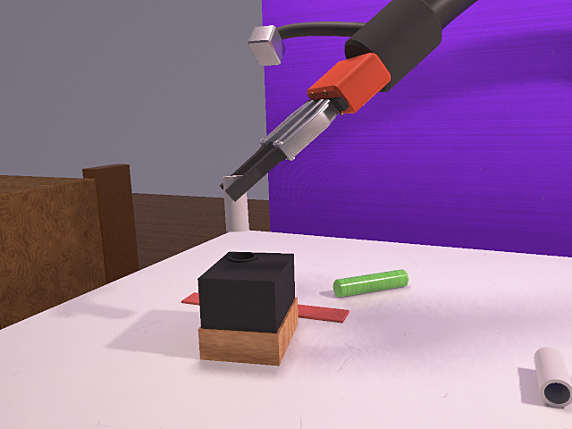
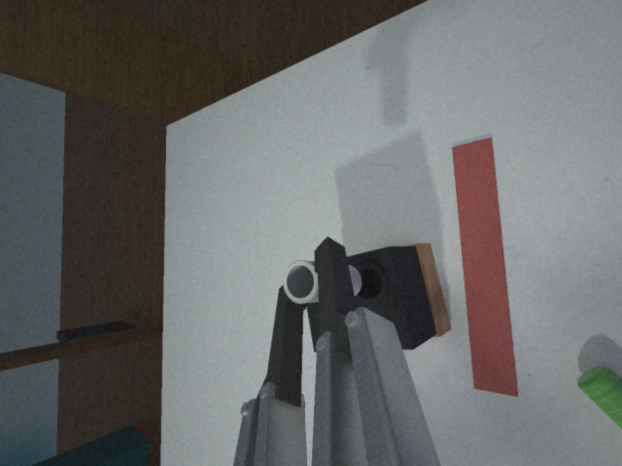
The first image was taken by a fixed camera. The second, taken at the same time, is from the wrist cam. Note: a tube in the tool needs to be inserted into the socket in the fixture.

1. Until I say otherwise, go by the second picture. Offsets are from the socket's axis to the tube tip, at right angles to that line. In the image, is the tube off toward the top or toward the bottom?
Top
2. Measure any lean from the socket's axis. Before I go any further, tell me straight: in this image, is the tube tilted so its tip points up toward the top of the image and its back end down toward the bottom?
No
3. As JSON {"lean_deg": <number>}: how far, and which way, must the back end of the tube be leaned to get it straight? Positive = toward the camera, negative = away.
{"lean_deg": -8}
